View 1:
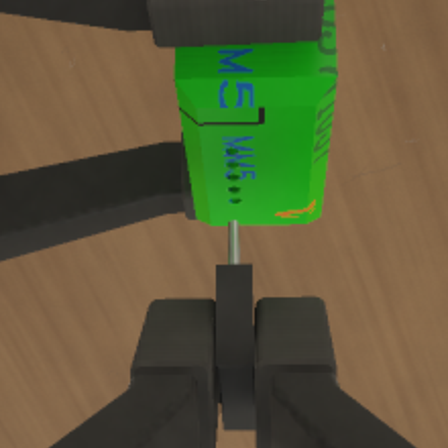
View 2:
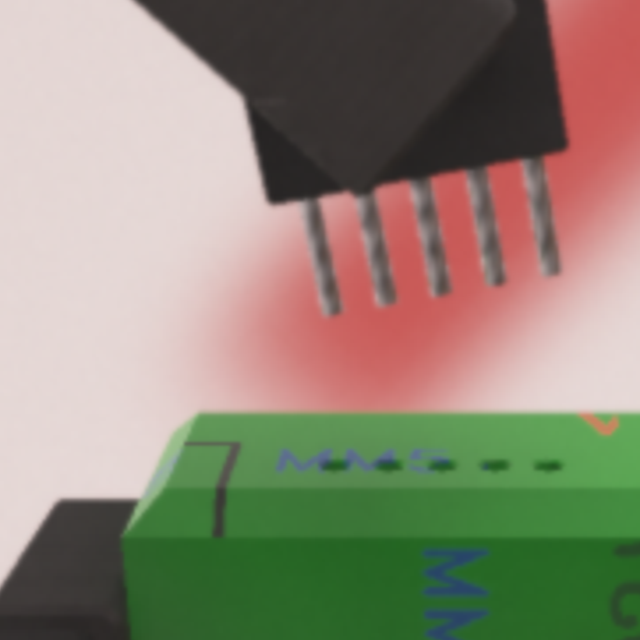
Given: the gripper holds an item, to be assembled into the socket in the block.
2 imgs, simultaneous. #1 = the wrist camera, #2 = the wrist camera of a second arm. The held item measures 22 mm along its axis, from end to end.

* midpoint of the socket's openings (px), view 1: (233, 178)
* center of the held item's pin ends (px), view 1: (235, 254)
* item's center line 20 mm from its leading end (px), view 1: (237, 386)
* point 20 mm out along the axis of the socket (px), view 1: (234, 313)
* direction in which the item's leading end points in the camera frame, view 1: [-0.02, -0.88, 0.48]
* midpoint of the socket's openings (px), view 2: (442, 465)
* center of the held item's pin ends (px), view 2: (442, 293)
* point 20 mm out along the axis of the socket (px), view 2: (439, 157)
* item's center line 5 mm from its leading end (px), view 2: (427, 215)
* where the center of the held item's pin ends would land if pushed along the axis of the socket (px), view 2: (443, 464)
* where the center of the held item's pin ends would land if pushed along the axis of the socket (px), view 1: (234, 178)
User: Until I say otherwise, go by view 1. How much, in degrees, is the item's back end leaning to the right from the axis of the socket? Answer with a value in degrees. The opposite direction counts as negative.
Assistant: +1
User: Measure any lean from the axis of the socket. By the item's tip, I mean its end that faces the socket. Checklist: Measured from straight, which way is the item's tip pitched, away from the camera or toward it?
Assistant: The tip is pitched 10° away from the camera.
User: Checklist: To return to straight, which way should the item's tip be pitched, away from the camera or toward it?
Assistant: The tip should be pitched 10° toward the camera.
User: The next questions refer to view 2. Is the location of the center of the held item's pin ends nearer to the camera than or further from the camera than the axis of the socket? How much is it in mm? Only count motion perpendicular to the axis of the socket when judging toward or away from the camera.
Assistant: further, 0.2 mm
